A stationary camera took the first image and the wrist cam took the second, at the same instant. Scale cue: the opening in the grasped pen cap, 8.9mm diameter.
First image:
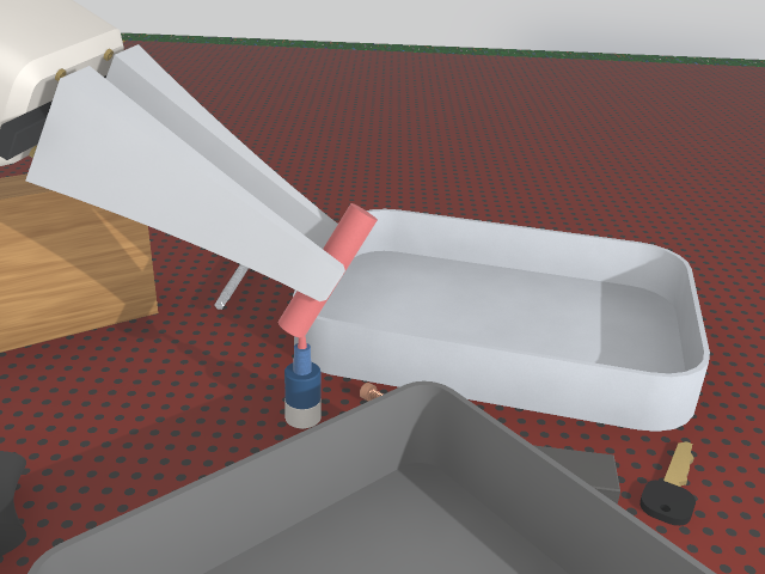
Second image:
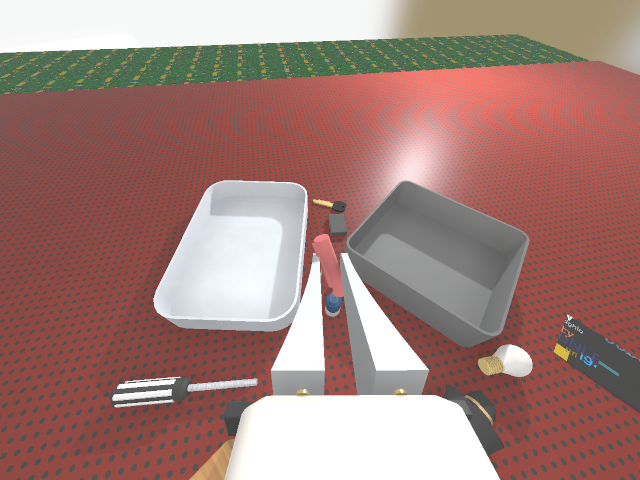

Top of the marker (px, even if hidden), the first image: (302, 331)
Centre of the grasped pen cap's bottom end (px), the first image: (291, 329)
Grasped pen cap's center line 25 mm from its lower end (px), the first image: (322, 279)
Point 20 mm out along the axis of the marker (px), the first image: (301, 289)
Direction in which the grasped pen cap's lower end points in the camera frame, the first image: [-0.53, 0.83, 0.19]
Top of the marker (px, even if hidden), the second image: (335, 291)
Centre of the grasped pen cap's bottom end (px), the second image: (341, 292)
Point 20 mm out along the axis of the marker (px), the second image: (336, 281)
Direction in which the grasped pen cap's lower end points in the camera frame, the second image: [0.32, 0.86, 0.40]
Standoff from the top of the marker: 3.4 mm
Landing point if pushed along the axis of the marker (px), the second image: (341, 294)
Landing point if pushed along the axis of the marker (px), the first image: (291, 336)
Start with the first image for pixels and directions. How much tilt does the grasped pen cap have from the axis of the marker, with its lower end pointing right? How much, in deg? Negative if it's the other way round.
-31.4
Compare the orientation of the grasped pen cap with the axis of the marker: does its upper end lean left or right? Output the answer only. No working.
Right
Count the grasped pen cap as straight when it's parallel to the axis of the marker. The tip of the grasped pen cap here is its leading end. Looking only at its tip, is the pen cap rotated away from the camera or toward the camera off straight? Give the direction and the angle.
Toward the camera, 12.3°
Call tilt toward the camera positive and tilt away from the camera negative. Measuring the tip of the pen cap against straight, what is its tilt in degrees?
+12.3°
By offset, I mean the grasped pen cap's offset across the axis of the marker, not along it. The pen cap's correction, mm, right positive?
4.6 mm
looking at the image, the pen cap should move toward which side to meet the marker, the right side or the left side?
the right side
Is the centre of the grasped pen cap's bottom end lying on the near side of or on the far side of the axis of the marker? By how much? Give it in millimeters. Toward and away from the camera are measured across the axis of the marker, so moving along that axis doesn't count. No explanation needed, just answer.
4.2 mm to the near side
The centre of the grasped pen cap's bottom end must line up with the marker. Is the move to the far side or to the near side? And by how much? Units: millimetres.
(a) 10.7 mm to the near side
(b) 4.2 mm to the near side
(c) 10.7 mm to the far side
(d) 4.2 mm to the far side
d
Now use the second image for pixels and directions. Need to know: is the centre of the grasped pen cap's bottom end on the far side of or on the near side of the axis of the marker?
Near side
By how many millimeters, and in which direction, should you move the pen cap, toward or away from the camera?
1.8 mm away from the camera
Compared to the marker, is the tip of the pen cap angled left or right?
Right.
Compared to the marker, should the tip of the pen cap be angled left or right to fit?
Left.
